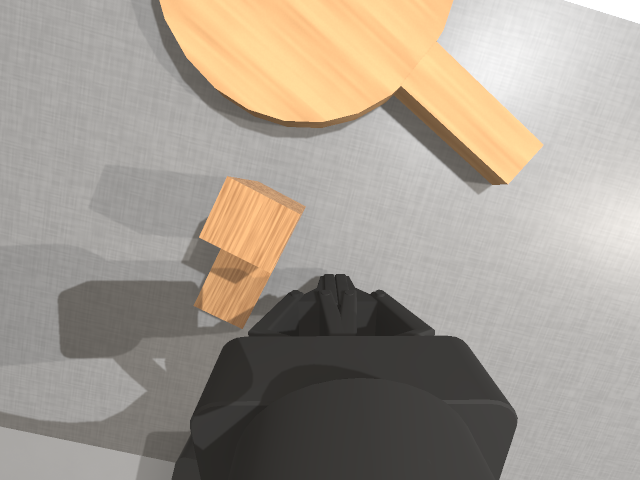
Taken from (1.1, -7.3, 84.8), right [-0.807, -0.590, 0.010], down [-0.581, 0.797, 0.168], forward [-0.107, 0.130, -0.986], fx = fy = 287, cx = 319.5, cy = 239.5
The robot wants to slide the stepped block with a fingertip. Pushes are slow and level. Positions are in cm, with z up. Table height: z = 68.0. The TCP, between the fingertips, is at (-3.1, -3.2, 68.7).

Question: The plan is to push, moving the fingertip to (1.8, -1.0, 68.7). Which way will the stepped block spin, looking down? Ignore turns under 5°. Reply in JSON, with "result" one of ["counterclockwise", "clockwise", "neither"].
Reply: {"result": "clockwise"}
